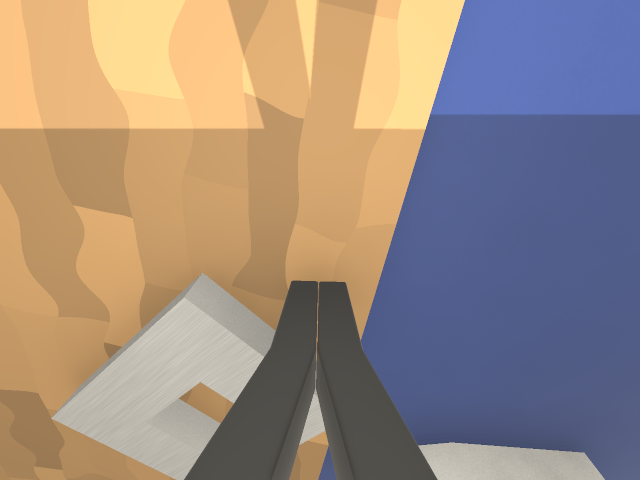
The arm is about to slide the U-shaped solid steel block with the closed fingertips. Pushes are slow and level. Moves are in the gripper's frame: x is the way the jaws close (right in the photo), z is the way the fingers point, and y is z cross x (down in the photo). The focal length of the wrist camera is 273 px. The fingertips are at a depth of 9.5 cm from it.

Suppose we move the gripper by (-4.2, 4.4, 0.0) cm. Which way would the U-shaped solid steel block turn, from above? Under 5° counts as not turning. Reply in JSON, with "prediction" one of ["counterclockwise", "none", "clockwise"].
{"prediction": "none"}

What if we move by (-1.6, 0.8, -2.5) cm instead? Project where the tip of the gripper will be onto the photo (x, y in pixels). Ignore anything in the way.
(257, 379)

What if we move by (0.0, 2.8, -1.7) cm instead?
(315, 401)
